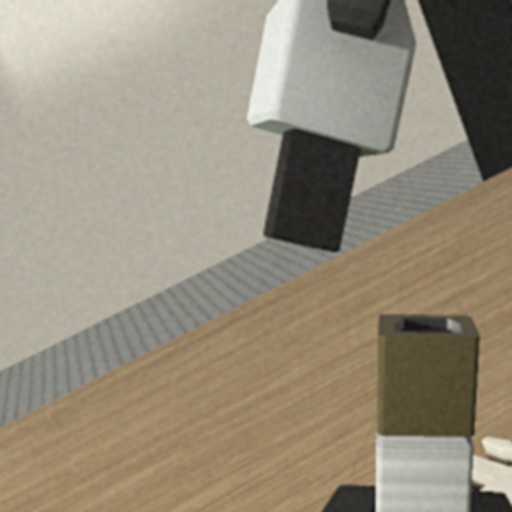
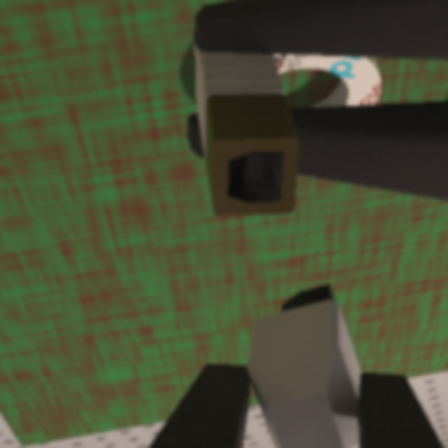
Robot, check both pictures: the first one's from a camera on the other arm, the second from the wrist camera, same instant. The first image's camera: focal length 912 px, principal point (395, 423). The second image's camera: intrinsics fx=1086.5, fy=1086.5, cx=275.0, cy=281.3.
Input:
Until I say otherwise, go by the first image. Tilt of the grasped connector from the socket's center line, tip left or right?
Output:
left

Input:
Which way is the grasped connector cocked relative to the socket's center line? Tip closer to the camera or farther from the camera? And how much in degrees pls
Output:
11 deg closer

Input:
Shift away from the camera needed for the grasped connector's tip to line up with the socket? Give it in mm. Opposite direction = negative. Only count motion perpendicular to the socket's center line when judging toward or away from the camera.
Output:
7

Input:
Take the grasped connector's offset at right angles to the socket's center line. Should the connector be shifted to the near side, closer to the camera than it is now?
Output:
No

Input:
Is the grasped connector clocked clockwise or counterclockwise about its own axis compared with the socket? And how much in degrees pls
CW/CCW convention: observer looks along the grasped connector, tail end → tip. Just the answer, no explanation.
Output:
20 deg counterclockwise

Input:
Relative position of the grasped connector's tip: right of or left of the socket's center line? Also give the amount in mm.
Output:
16 mm left
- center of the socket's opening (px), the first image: (427, 325)
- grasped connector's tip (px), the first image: (297, 244)
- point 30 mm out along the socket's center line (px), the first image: (435, 73)
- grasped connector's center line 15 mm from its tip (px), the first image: (324, 112)
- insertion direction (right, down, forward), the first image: [-0.02, 0.94, 0.34]
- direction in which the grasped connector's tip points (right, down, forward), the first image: [-0.22, 0.96, 0.15]
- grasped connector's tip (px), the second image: (312, 313)
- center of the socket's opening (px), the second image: (255, 177)
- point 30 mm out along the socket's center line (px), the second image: (284, 313)
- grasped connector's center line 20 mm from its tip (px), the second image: (309, 387)
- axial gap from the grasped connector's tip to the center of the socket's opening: 11 mm
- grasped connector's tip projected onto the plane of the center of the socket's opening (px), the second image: (301, 267)
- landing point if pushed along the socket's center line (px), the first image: (298, 337)
